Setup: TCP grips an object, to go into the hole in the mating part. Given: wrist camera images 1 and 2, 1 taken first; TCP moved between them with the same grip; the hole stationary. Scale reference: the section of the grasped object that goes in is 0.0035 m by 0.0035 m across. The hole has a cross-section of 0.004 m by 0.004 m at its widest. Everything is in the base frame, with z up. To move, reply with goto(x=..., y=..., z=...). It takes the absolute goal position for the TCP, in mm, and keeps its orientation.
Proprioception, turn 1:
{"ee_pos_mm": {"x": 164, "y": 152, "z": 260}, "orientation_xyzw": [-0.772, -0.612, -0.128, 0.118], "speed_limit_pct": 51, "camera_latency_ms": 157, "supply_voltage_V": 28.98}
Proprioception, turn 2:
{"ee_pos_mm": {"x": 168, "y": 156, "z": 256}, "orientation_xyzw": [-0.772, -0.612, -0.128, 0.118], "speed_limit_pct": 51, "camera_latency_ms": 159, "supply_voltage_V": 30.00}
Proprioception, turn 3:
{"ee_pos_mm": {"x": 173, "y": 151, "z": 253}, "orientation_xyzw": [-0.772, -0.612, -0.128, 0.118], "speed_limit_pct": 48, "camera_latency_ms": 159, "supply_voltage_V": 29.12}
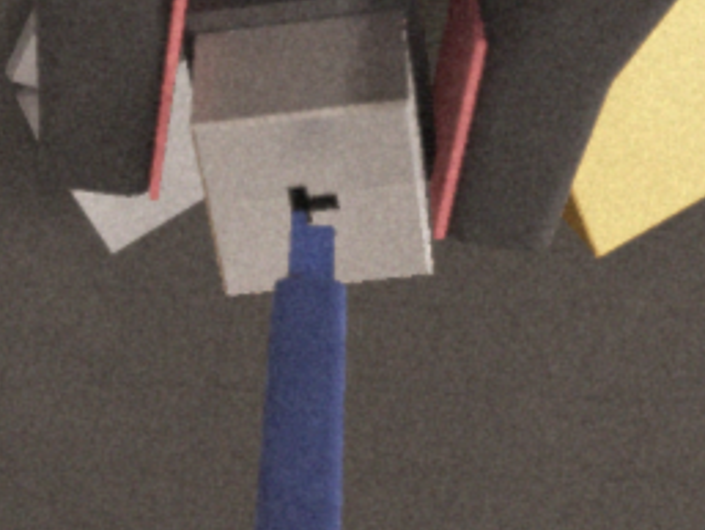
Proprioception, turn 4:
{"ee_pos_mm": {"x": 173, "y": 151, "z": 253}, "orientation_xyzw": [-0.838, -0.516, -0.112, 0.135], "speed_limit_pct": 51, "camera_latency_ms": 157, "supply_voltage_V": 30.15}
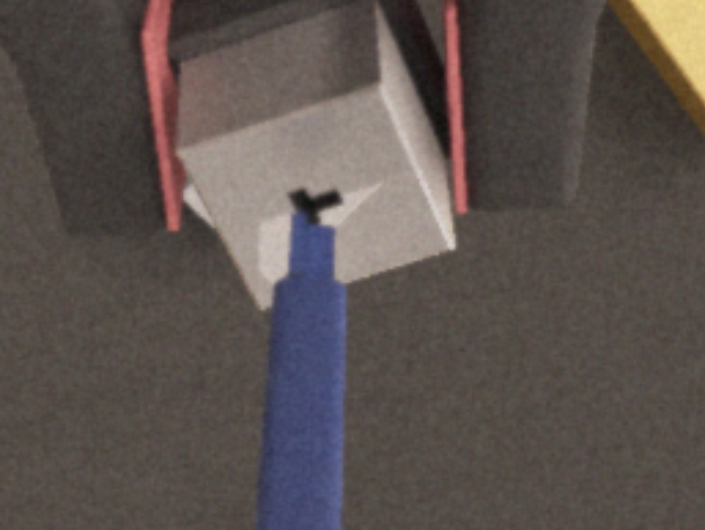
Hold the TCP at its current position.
goto(x=173, y=151, z=253)
